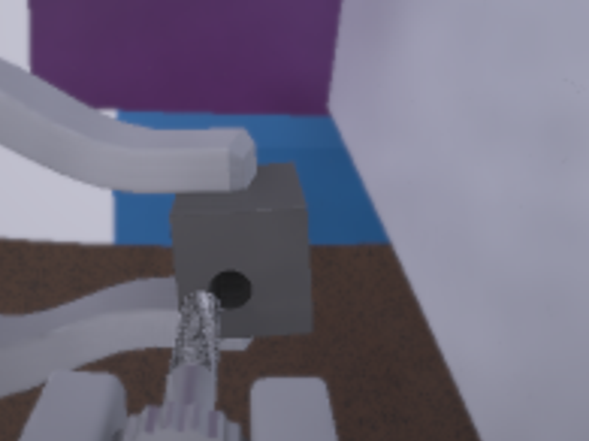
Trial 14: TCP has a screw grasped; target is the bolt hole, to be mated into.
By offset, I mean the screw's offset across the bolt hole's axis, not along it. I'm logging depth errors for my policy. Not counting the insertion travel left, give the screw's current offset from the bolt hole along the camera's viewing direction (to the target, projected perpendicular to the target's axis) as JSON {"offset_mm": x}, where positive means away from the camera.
{"offset_mm": 2}
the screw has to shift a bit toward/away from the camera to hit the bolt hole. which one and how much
toward, 2 mm
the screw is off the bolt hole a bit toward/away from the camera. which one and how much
away, 2 mm
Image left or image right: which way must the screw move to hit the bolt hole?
Image right
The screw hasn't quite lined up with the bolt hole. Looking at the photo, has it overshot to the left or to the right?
It has overshot to the left.
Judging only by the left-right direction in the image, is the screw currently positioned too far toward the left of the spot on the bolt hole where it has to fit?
Yes
